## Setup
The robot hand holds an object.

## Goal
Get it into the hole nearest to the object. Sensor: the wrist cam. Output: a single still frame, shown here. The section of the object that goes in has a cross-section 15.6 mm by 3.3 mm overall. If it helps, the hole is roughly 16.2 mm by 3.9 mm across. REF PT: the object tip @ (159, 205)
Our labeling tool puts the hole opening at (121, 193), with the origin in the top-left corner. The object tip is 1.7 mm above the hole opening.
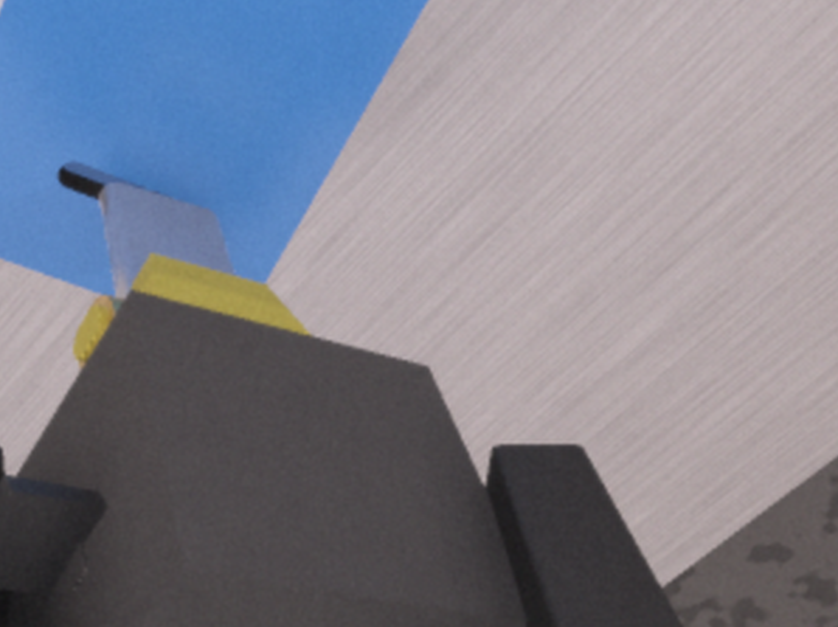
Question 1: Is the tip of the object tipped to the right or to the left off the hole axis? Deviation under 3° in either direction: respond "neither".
Left
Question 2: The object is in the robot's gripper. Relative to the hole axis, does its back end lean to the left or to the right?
Right
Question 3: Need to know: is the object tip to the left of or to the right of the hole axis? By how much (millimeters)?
Right, 4.5 mm
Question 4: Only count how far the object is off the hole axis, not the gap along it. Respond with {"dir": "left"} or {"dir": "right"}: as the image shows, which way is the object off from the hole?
{"dir": "right"}
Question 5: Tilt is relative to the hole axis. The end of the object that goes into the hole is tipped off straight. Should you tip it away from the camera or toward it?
away
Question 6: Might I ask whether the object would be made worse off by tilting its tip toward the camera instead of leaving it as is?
Yes
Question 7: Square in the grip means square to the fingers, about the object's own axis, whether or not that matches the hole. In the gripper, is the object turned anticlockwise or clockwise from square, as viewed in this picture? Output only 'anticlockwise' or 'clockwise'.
clockwise
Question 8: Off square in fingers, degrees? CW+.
+27°
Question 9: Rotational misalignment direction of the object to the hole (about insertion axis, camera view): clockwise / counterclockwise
clockwise
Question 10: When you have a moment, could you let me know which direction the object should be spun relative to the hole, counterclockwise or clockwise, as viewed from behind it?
Counterclockwise
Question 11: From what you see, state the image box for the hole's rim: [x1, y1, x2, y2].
[53, 157, 189, 229]
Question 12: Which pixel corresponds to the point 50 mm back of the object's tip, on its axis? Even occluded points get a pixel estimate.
(251, 591)
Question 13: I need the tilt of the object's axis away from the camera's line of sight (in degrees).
40°
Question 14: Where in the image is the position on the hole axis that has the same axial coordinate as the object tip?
(121, 201)
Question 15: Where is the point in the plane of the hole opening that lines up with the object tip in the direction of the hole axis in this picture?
(159, 198)
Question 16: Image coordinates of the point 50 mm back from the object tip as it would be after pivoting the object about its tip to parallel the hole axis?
(149, 541)
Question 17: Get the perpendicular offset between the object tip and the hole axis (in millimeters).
4.5 mm
